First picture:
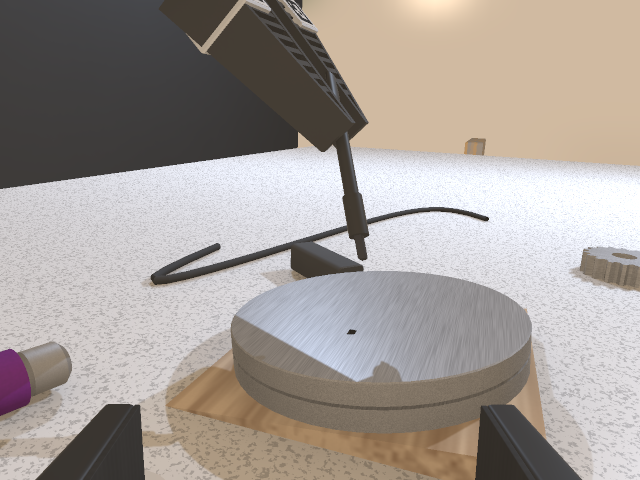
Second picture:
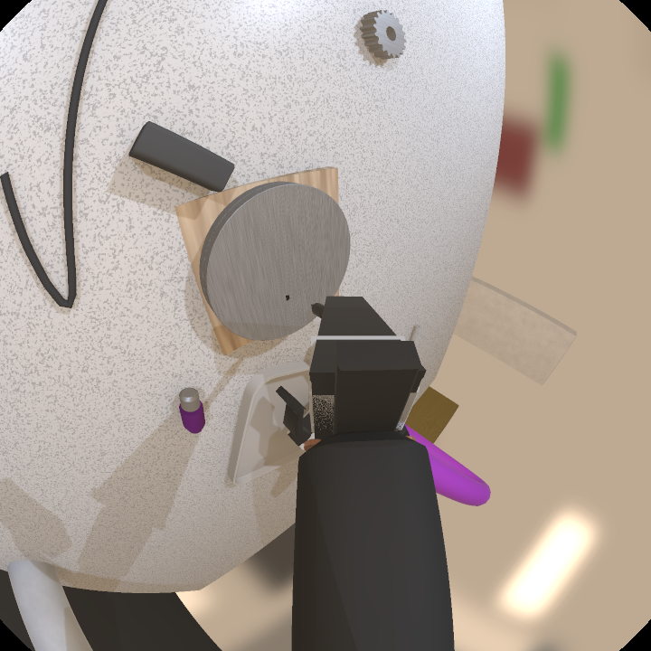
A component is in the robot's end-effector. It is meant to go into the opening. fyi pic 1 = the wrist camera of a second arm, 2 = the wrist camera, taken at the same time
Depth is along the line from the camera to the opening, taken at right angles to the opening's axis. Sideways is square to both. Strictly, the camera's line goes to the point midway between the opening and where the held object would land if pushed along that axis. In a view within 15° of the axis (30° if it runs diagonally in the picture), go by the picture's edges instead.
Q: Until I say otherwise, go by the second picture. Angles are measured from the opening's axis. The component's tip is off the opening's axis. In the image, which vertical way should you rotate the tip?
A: Up

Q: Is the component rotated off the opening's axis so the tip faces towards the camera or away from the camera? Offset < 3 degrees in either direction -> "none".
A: away

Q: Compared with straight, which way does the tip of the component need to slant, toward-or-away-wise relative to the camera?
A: Toward the camera

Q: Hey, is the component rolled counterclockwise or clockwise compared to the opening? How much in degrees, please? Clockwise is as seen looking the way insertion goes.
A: Can't tell exactly from this view: probably between 15 degrees clockwise and 22 degrees counterclockwise. I'd look again from closer, or from another side.

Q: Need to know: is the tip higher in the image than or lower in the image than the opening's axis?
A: higher

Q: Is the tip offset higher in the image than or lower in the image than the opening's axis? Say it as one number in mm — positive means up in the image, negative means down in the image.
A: 5.4
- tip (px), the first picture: [363, 259]
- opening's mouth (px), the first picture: [352, 332]
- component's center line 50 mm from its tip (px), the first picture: [339, 124]
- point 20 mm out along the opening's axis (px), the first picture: [349, 273]
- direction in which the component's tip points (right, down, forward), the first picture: [0.15, 0.94, -0.29]
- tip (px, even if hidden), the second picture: [313, 306]
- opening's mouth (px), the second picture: [287, 297]
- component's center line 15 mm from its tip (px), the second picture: [321, 311]
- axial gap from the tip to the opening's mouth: 23.8 mm
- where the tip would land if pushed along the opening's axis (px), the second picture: [291, 290]
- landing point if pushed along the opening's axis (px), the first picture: [365, 327]

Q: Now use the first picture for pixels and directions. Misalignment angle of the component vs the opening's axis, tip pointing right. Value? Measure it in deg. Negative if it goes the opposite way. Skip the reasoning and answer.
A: 8

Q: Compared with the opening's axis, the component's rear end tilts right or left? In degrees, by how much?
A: left, 8 degrees

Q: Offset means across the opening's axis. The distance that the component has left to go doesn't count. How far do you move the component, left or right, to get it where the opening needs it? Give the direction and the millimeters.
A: 4.5 mm left

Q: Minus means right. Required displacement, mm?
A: 4.5 mm
